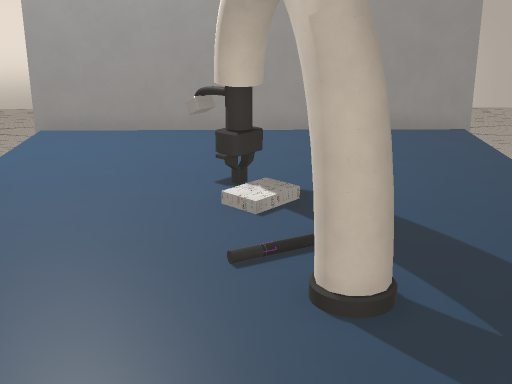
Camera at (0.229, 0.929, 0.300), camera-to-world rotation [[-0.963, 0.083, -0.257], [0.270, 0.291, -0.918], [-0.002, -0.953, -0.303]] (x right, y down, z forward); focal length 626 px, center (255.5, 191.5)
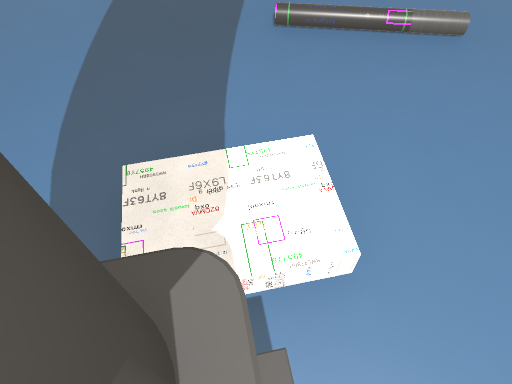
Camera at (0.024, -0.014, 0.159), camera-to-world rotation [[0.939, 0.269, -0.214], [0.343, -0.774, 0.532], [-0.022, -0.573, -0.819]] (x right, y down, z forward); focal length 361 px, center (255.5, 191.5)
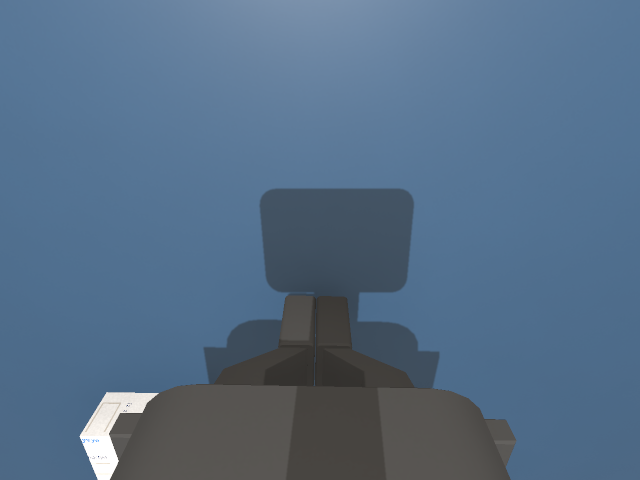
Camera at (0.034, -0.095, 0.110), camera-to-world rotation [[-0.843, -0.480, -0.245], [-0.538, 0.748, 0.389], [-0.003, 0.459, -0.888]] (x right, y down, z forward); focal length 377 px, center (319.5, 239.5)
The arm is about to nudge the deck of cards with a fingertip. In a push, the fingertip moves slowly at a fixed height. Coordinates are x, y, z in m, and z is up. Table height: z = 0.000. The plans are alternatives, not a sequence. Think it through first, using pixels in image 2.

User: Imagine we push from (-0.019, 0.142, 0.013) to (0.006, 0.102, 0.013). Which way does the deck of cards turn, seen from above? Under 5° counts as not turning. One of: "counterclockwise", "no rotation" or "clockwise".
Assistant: Center of mass: (232, 216)
Path: (284, 108) to (306, 169)
Looking along the push, its line passes 0.042 m left of the center of mass.
Pushing on the left turns it clockwise.
Answer: clockwise

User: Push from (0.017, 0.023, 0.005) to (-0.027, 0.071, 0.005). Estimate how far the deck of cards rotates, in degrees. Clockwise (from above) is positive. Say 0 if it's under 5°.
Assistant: Center of mass: (232, 216)
Path: (278, 333) to (226, 208)
The line of the push goes through the center of mass.
That leaves almost no lever to turn it.
Answer: 0
